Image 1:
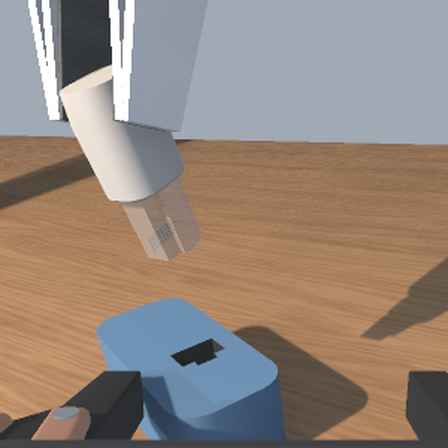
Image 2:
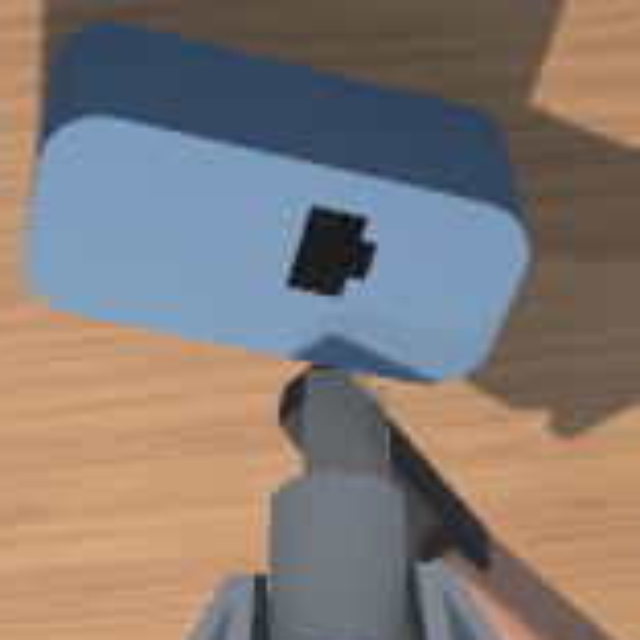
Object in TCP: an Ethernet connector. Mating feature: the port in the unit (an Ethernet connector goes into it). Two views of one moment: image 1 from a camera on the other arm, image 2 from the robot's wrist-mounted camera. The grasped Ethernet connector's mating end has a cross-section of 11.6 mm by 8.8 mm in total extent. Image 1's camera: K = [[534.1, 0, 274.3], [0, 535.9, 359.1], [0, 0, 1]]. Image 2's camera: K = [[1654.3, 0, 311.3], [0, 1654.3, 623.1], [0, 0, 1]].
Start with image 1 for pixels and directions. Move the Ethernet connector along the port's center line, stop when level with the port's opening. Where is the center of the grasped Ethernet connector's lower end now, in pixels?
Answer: (198, 352)
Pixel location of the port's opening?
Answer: (197, 352)
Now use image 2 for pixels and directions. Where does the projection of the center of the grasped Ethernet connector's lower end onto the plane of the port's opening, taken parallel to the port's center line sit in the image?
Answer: (328, 253)
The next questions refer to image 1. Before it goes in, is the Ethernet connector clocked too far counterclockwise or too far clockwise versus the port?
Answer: counterclockwise
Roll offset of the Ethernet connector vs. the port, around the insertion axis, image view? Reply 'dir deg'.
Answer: ccw 20
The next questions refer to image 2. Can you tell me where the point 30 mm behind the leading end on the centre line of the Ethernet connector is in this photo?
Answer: (339, 635)
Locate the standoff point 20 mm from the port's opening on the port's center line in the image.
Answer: (332, 353)
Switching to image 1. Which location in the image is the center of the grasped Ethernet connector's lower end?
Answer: (175, 245)
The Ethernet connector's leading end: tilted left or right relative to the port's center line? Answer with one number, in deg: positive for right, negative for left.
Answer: 12
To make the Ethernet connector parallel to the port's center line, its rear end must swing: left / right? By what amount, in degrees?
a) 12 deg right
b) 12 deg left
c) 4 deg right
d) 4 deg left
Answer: a
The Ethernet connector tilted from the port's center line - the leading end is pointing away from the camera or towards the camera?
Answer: away
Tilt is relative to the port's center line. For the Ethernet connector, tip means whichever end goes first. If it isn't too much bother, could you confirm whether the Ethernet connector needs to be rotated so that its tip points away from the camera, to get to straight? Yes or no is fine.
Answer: No
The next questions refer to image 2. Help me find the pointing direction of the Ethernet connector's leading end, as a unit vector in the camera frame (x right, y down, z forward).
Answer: [0.01, -0.87, 0.50]
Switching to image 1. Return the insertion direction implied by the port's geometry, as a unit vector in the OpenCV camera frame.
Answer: [0.10, 0.84, 0.54]
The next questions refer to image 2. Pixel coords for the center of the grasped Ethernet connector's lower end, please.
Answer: (338, 400)
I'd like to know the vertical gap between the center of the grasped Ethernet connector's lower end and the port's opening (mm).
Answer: 28.4 mm
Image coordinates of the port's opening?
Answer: (326, 252)
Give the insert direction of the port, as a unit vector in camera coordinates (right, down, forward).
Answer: [-0.03, -0.73, 0.68]
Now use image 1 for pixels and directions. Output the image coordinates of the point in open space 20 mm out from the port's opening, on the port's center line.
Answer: (182, 279)
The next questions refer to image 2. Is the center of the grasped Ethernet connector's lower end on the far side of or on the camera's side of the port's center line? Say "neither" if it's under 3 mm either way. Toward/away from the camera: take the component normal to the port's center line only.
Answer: neither
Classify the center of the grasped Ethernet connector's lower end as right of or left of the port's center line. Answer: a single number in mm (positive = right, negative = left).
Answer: 0.3
